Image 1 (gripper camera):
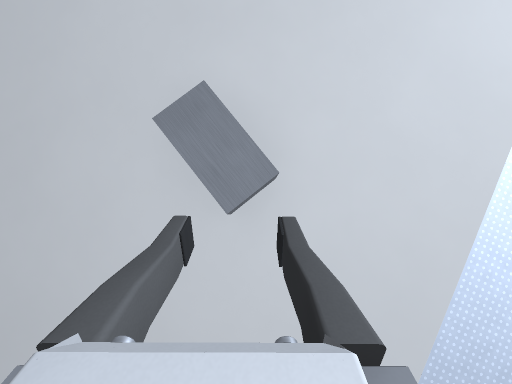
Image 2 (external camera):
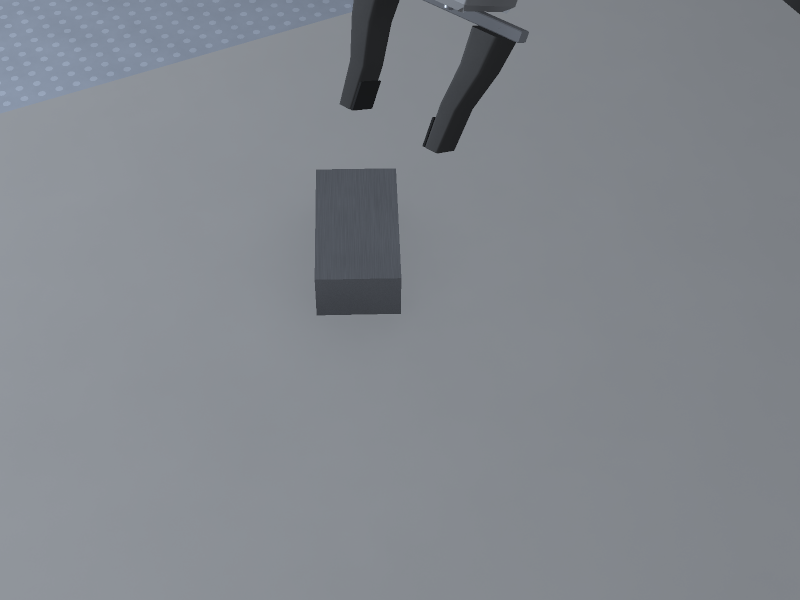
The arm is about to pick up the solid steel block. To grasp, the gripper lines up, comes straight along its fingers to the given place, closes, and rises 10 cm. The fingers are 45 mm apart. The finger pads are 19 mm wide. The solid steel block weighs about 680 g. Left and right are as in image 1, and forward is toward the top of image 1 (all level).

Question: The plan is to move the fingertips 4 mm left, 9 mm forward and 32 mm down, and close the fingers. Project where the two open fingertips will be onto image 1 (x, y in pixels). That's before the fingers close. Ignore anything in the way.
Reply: (200, 214) and (267, 214)

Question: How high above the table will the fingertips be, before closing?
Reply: 13 mm

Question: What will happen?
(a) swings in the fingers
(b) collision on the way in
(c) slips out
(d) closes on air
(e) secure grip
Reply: c
